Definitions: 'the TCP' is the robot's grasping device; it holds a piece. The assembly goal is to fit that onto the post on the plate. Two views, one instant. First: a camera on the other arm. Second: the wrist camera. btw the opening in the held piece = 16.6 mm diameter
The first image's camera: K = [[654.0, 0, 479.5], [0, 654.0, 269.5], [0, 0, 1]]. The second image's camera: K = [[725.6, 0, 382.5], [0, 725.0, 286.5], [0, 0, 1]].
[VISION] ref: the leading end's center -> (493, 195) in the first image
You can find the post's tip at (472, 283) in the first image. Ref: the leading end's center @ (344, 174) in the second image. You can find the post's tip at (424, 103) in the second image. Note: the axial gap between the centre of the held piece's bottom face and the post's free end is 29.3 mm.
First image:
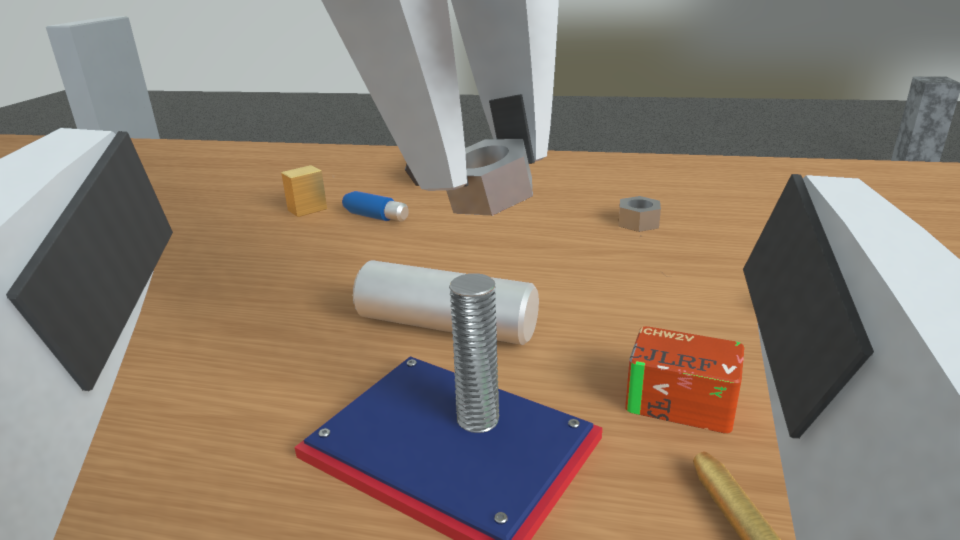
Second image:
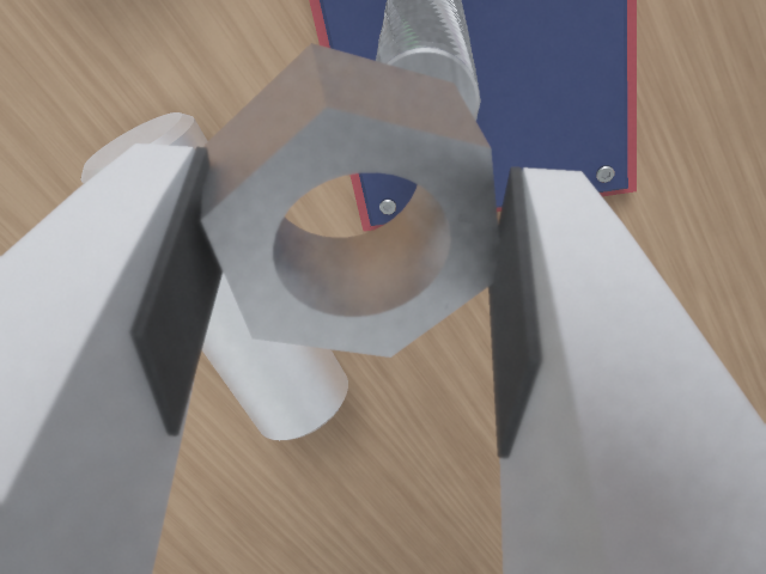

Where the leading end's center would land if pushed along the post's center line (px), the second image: (363, 85)
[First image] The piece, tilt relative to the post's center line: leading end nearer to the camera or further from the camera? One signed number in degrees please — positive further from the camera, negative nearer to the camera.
4
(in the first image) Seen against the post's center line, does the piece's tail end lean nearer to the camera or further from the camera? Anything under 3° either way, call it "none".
Nearer
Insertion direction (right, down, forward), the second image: [0.04, -0.55, 0.83]
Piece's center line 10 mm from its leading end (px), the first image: (485, 167)
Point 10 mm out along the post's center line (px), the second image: (424, 129)
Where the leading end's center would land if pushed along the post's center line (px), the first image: (495, 276)
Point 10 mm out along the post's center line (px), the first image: (471, 256)
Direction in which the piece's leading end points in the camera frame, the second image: [-0.16, -0.63, 0.76]
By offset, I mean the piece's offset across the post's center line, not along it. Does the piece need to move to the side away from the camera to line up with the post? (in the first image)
No
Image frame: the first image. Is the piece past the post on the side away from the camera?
Yes
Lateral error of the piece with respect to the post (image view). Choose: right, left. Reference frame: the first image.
Right
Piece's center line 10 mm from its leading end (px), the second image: (357, 228)
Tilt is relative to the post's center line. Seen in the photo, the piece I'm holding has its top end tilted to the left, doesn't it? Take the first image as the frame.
Yes
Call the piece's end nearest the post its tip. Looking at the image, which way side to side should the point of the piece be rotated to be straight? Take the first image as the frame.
Left
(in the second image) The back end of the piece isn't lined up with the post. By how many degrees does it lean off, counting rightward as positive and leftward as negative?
+12°
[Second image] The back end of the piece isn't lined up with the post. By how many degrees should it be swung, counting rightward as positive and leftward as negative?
-12°
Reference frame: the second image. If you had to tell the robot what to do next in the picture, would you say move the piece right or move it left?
I'd say move it right.
